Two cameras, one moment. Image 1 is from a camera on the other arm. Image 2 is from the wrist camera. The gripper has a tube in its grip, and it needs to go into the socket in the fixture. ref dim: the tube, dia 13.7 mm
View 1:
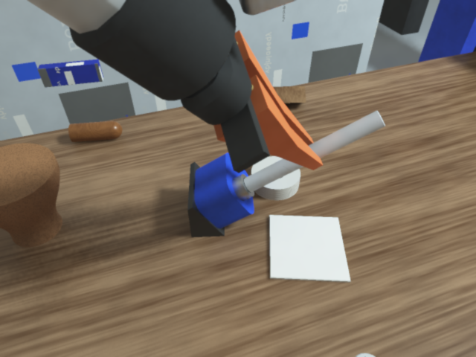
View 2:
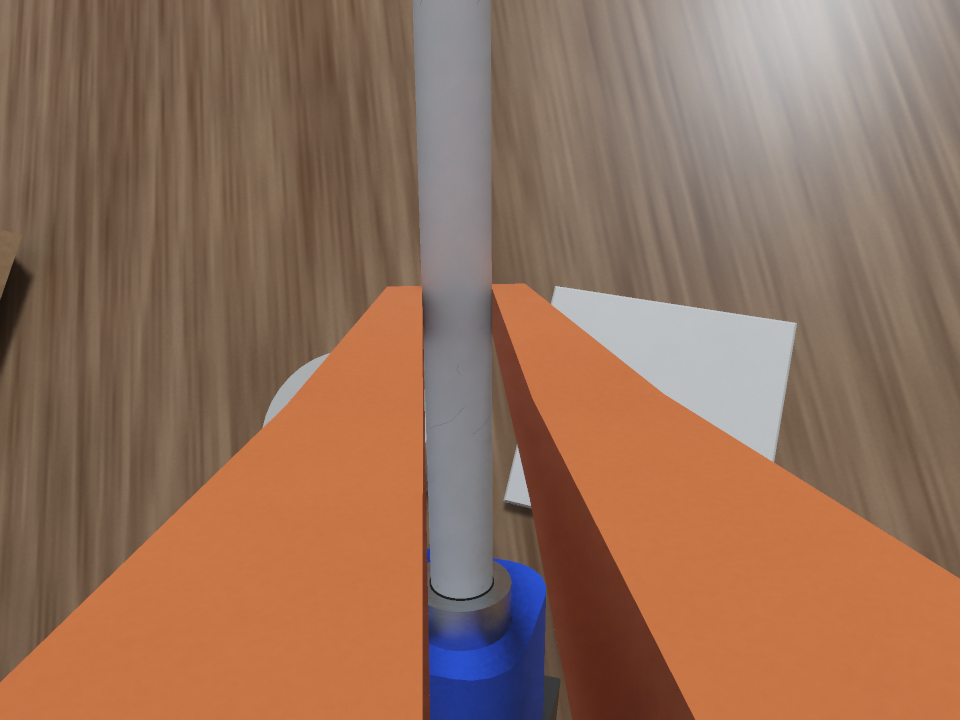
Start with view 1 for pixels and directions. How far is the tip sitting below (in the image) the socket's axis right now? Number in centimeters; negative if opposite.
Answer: 0.0
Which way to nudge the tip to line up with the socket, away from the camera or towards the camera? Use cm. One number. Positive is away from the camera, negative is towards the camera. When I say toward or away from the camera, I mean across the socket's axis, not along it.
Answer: 0.0
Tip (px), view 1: x=248, y=185
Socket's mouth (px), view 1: x=247, y=185
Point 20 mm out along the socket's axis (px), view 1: x=267, y=175
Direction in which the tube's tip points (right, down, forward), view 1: [-0.83, 0.43, 0.35]
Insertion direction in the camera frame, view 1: [-0.83, 0.43, 0.35]
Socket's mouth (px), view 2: x=461, y=581
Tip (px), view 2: x=461, y=579
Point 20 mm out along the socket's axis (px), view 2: x=460, y=500
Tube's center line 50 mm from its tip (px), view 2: x=458, y=366
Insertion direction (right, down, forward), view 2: [0.01, 0.95, 0.30]
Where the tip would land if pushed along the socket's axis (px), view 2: x=461, y=580
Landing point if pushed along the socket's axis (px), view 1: x=247, y=185
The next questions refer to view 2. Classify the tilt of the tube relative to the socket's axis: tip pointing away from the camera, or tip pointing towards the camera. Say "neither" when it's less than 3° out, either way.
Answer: neither
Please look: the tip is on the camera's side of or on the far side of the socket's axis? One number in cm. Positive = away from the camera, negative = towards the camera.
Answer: 0.0
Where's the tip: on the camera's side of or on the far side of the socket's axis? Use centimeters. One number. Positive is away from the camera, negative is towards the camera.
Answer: 0.0
